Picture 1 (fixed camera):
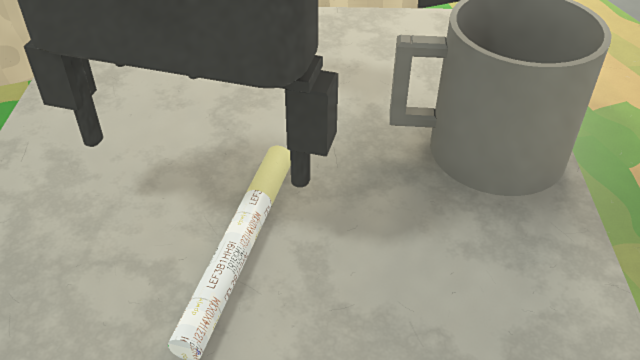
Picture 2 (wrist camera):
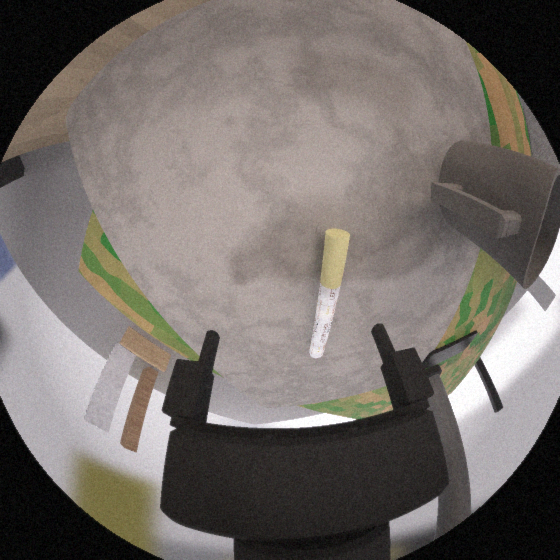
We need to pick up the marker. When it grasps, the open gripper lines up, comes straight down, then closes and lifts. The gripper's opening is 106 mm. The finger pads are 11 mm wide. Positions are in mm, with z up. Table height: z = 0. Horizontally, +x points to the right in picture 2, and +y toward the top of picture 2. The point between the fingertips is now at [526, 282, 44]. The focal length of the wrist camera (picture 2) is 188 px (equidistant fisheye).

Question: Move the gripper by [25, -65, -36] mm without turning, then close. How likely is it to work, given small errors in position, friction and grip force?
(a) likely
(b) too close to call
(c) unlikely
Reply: a
